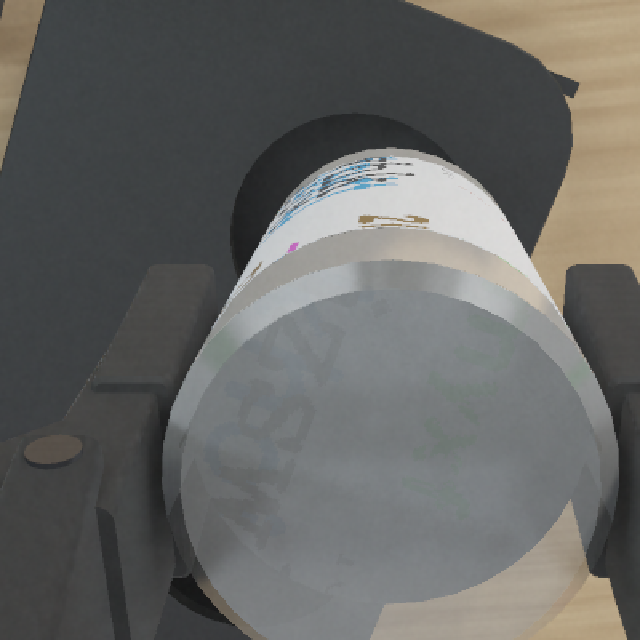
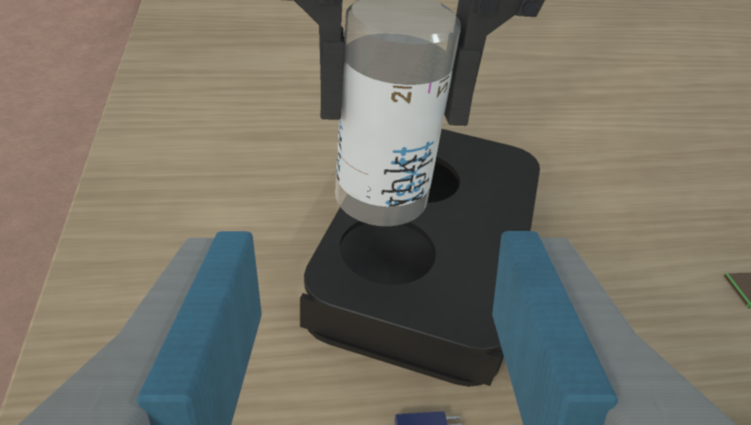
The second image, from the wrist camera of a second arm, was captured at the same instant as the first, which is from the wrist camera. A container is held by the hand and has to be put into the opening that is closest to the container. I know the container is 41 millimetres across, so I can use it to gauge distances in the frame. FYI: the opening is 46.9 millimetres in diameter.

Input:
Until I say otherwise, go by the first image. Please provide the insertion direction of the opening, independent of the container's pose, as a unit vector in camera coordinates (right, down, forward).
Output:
[0.00, -0.32, 0.95]

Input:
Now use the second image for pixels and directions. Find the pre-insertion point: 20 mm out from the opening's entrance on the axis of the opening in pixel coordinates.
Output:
(392, 217)

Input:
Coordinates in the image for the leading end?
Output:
(380, 198)

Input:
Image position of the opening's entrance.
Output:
(387, 248)

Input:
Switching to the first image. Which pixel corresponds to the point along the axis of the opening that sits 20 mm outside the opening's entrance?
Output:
(351, 264)

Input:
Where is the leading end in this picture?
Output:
(390, 276)

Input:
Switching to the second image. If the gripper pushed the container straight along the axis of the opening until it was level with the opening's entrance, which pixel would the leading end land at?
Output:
(374, 249)

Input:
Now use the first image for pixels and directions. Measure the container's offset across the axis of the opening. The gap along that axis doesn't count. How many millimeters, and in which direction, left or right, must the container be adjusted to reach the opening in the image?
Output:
6.5 mm, left

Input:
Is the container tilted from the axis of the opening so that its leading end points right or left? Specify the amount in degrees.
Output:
0 deg

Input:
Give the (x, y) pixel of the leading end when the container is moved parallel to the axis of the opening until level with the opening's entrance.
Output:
(390, 238)

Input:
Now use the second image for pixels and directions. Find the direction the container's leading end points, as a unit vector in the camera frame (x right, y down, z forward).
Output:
[-0.09, 0.75, 0.65]

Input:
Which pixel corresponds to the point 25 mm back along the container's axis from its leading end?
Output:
(386, 152)

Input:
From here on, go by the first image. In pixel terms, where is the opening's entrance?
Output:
(355, 241)
